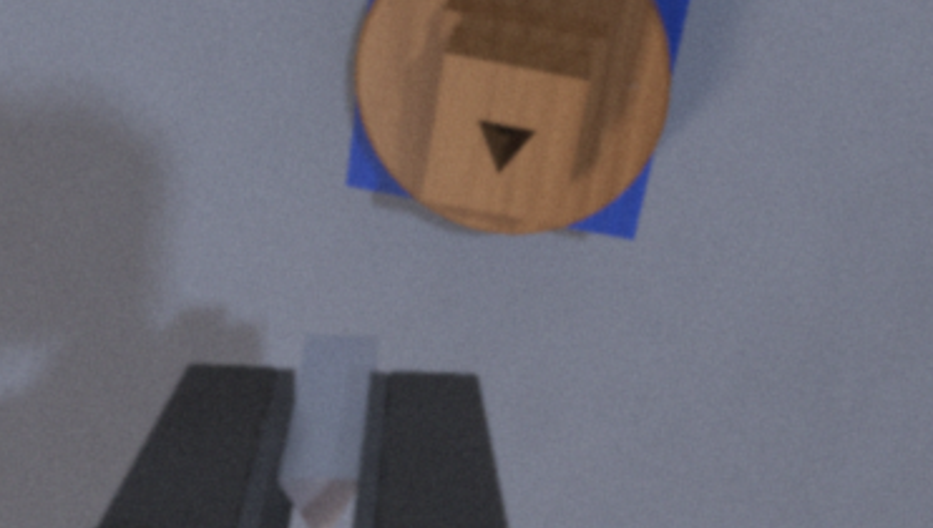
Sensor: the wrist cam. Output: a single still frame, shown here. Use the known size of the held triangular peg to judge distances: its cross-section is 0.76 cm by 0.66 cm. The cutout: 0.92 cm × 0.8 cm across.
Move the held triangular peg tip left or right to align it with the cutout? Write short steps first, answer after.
Leading end at (343,354), cutout at (504,141)
Gap along the axis ≈ 80.5 mm
Pushed straight in, it lands at (428,106)
Its miss has a component of 82.2 px left
Scale that way ≈ 6.68 px/mm
Offset = 82.2 / 6.68 = 12.3 mm
=> Right
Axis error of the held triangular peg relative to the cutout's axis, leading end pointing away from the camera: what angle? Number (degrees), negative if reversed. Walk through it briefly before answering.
Leading end at (343,354)
30 mm back along its center line: (324,476)
If it were straight, that would be at (291,507)
The difference has a component of 35.9 px towards the camera
At about 9.22 px/mm, that's 35.9 / 9.22 = 3.9 mm
Its back end leans asin(3.9 / 30) = 7° that way, so its leading end points away from the camera
=> +7
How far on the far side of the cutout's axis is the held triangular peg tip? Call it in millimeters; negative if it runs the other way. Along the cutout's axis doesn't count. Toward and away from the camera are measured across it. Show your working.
Leading end at (343,354), cutout at (504,141)
Gap along the axis ≈ 80.5 mm
Pushed straight in, it lands at (428,106)
Its miss has a component of 12.2 px towards the camera
Scale that way ≈ 6.41 px/mm
Offset = 12.2 / 6.41 = 1.9 mm
=> -1.9
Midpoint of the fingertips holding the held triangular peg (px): (333,431)
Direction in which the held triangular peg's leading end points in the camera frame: [-0.04, -0.45, 0.89]
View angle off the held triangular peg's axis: 22°
